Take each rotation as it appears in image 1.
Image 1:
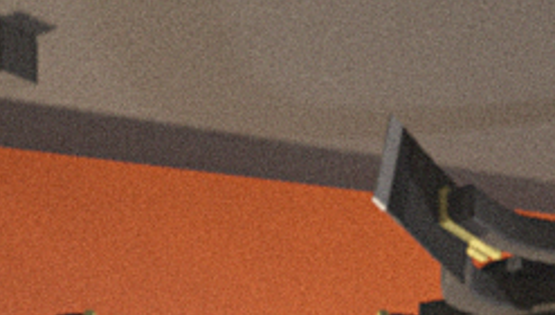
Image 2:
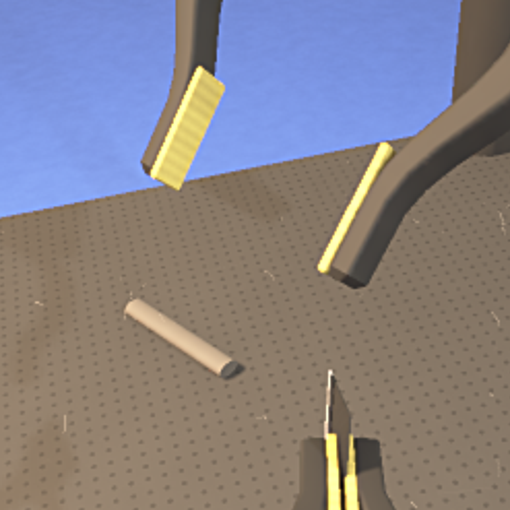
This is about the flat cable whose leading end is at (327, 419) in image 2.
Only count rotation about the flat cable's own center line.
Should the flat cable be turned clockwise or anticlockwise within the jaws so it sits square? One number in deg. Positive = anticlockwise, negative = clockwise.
-3
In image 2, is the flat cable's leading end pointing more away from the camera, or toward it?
Away
